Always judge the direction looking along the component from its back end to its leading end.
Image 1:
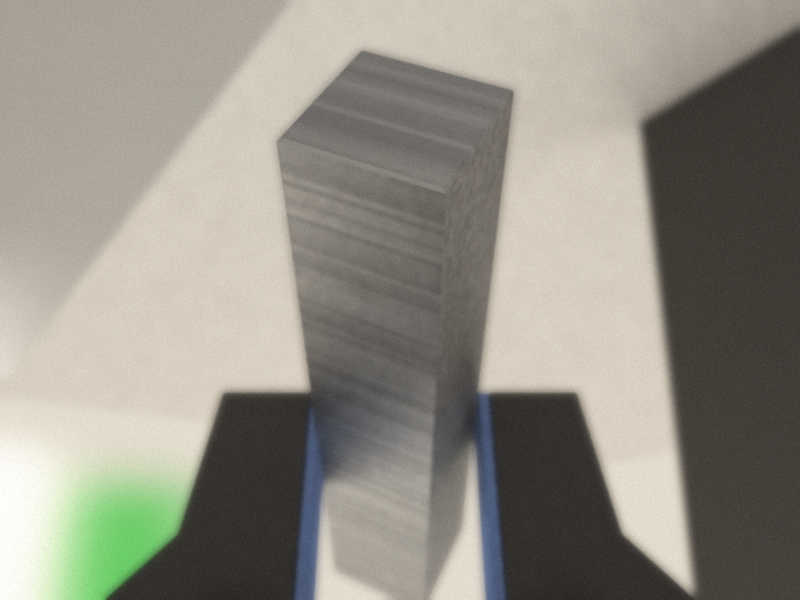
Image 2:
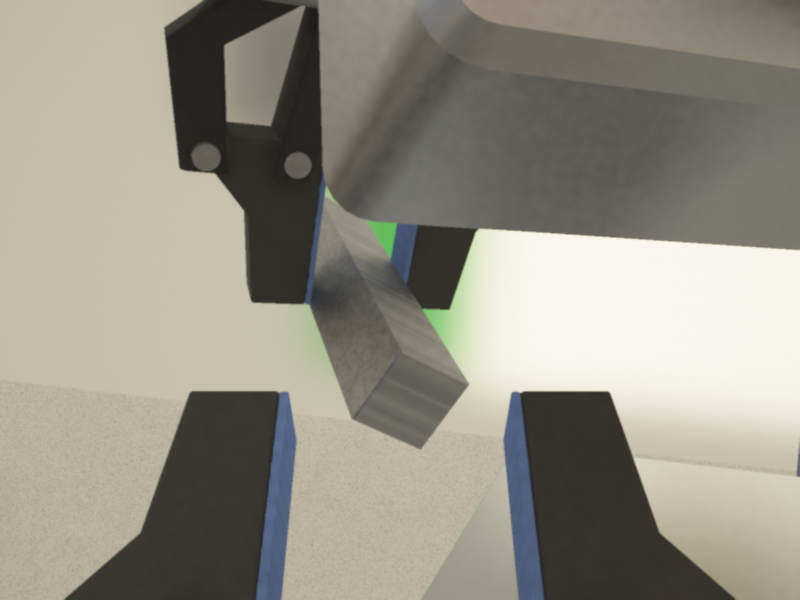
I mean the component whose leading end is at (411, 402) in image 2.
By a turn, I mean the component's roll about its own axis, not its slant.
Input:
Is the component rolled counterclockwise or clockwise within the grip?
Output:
Counterclockwise
